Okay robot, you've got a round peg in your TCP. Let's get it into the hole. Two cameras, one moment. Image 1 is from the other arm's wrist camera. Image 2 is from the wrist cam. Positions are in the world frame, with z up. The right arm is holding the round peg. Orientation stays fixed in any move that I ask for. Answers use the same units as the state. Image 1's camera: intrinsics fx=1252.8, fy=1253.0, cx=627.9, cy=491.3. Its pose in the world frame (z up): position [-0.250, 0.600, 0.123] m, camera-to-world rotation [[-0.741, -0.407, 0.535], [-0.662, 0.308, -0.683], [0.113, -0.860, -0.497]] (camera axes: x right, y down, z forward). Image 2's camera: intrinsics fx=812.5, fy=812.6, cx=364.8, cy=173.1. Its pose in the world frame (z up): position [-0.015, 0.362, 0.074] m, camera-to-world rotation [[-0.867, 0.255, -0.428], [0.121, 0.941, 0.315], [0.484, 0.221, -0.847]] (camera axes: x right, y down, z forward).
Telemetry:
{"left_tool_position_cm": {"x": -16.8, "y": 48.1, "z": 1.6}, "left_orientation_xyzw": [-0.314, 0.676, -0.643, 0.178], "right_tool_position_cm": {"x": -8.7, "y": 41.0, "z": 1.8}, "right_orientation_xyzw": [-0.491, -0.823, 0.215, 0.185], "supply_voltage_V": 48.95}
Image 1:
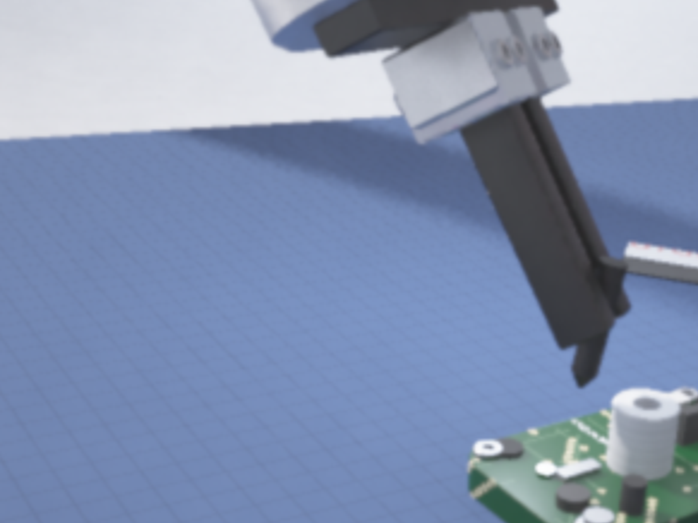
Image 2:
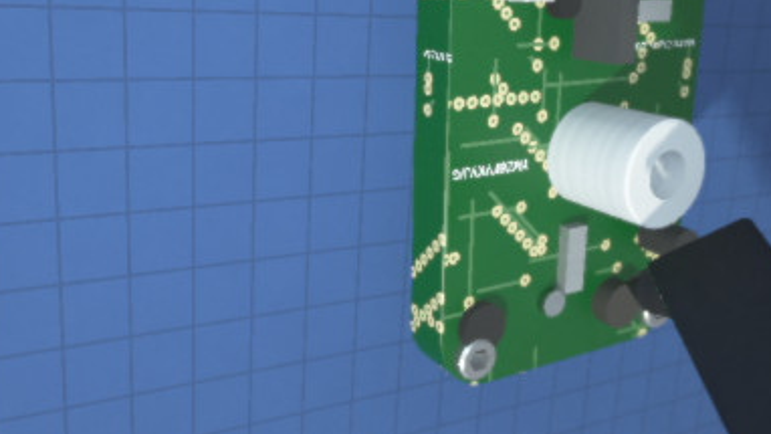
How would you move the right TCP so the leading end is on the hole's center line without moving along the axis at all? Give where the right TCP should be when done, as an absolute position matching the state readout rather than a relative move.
{"x": -9.7, "y": 39.9, "z": 1.8}
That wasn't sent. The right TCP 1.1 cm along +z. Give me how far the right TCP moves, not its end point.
{"x": 0.0, "y": 0.0, "z": 1.1}
